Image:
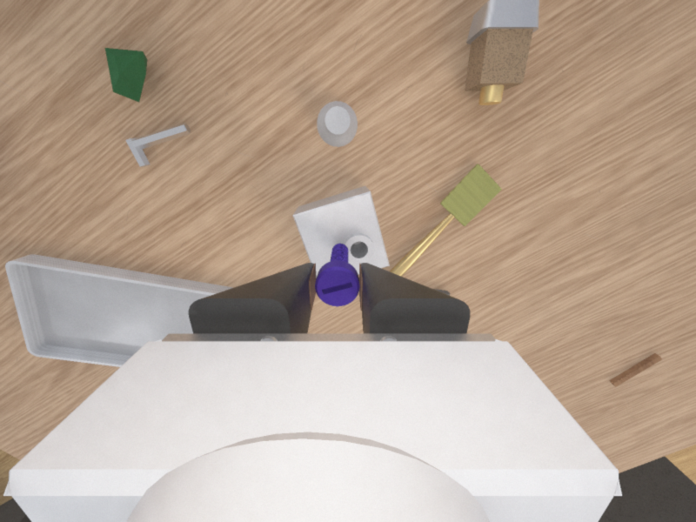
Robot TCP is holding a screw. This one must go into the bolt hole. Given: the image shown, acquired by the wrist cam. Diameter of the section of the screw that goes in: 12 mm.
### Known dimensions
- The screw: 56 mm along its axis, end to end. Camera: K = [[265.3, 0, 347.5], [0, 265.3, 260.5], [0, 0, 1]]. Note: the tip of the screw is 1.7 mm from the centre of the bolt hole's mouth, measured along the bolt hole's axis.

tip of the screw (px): (340, 250)
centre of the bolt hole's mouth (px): (359, 250)
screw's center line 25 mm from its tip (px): (339, 264)
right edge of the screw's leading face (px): (348, 249)
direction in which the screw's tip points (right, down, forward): [0.00, -0.37, 0.93]
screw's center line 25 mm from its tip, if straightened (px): (341, 264)
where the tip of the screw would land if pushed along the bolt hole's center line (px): (340, 250)
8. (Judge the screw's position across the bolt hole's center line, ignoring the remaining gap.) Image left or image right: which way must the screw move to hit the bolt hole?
Image right
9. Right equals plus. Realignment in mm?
13.3 mm
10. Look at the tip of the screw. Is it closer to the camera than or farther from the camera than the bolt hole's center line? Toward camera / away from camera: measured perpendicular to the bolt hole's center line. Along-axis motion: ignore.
closer
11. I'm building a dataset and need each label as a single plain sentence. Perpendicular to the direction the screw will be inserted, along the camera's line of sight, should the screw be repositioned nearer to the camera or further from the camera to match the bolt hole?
It should be repositioned further from the camera.
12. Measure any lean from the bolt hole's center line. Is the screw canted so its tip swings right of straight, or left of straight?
Right
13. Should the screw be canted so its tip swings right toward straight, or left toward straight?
Left
